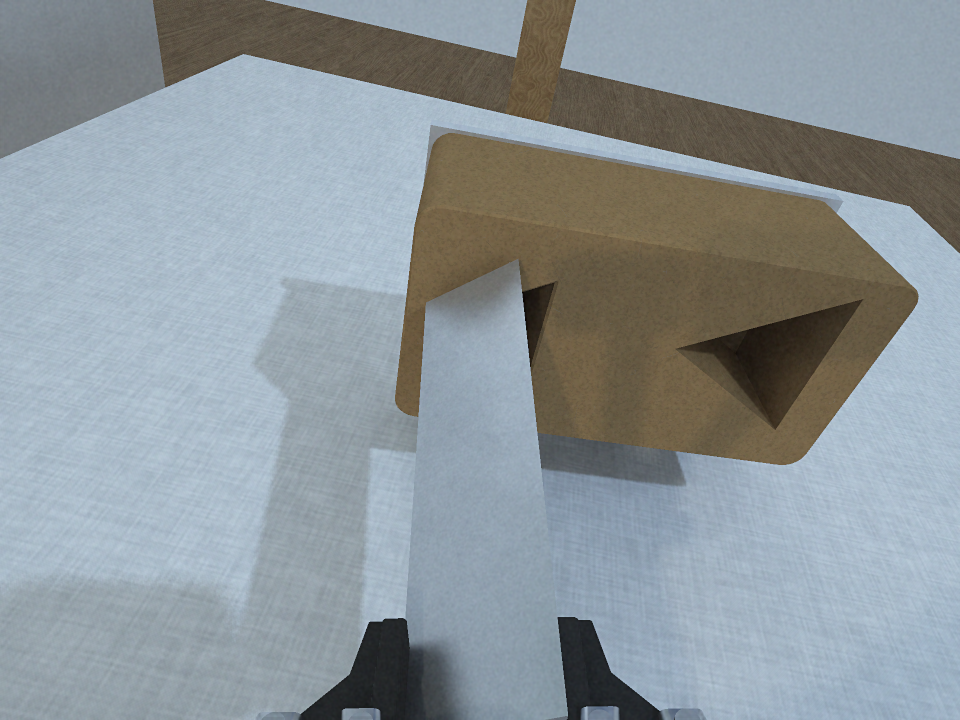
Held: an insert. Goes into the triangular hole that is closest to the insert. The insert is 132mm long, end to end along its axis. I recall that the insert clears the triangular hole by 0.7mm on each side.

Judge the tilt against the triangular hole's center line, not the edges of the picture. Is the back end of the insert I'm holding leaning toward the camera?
No.
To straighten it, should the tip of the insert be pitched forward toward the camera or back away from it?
The tip should be pitched back away from the camera.
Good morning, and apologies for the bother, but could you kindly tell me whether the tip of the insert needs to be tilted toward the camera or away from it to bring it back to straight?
Away
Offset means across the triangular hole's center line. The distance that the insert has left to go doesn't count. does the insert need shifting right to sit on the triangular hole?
yes
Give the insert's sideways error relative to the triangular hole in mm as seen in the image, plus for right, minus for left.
-9 mm
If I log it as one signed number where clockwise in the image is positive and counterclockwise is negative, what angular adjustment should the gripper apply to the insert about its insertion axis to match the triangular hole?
10°
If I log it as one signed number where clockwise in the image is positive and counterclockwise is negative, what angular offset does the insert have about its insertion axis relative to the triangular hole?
-10°
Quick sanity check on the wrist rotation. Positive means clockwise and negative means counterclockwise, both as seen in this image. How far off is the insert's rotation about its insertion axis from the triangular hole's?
-10°
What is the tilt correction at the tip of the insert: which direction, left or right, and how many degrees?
Right, 2°
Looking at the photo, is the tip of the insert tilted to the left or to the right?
To the left.
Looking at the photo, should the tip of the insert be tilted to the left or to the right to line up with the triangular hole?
To the right.
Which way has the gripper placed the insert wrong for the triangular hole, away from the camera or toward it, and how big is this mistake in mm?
Toward the camera, 12 mm.
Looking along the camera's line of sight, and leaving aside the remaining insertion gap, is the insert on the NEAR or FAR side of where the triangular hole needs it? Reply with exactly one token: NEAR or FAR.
NEAR
